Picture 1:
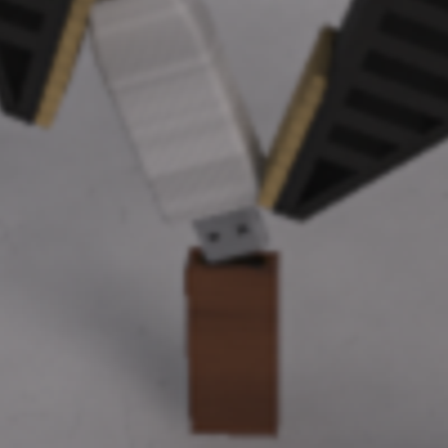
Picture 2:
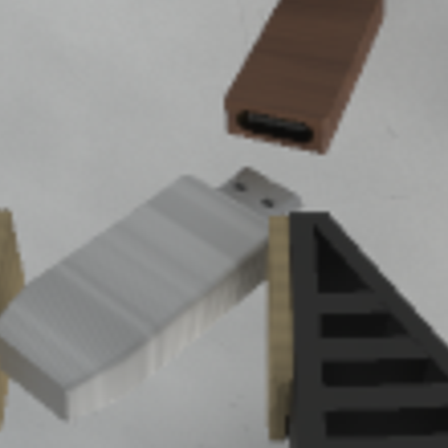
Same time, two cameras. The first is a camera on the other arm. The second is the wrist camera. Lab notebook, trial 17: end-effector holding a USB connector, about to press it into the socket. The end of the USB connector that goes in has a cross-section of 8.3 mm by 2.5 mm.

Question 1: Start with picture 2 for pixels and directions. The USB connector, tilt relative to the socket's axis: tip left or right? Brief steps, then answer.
Tip at (273, 188)
30 mm back along its center line: (68, 344)
If it were straight, that would be at (164, 406)
The difference has a component of 114.2 px left
At about 11.04 px/mm, that's 114.2 / 11.04 = 10.3 mm
Its rear end leans asin(10.3 / 30) = 20° that way, so its tip points right
Answer: right
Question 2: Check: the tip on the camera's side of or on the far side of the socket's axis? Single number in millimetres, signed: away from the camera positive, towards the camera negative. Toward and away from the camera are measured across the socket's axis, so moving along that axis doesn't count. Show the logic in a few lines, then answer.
Picture 2: tip at (273, 188), socket at (274, 127)
Picture 1: tip at (239, 251), socket at (232, 259)
Let g be the gap along the axis, d the offset away from picture 2's camera, and s the offset to the right in picture 2
s ≈ 2.7 mm
In picture 2 it looks 5.9 mm out along the axis: 0.71 g + 0.7 d - 0.01 s = 5.9
In picture 1 it looks 1.0 mm out along the axis: 0.83 g - 0.51 d - 0.23 s = 1.0
Solving: g = 4.4 mm, d = 4.0 mm
Answer: 4.0
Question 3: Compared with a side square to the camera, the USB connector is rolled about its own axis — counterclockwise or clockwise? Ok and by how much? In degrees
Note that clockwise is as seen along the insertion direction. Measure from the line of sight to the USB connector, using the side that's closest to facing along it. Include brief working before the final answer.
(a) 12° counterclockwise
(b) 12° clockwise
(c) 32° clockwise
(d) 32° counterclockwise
Across its tip, its midline runs from (243, 170) to (303, 205)
Square to the camera, that would run from (249, 158) to (297, 217)
So it's rolled about 32° counterclockwise
Answer: d
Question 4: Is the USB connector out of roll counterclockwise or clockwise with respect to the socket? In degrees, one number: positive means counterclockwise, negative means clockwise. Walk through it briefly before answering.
Across its tip, its midline runs from (243, 170) to (303, 205)
Matched to the socket, that would run from (243, 172) to (303, 204)
So it's rolled about 2° clockwise
Answer: -2
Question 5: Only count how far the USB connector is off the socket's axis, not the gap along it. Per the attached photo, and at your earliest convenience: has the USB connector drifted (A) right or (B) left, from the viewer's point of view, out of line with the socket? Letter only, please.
A
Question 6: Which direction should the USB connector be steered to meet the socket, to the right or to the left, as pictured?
It should be steered to the left.
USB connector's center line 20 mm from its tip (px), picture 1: (180, 105)
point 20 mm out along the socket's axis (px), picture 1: (230, 117)
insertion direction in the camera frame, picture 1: [0.02, 0.80, 0.60]
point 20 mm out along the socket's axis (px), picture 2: (207, 259)
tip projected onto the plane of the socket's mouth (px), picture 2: (285, 161)
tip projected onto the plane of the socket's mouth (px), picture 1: (239, 281)
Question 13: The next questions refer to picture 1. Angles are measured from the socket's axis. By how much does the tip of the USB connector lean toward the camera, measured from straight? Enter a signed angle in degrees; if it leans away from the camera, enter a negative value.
7°
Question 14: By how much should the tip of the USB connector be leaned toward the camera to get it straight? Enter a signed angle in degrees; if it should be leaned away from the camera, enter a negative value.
-7°
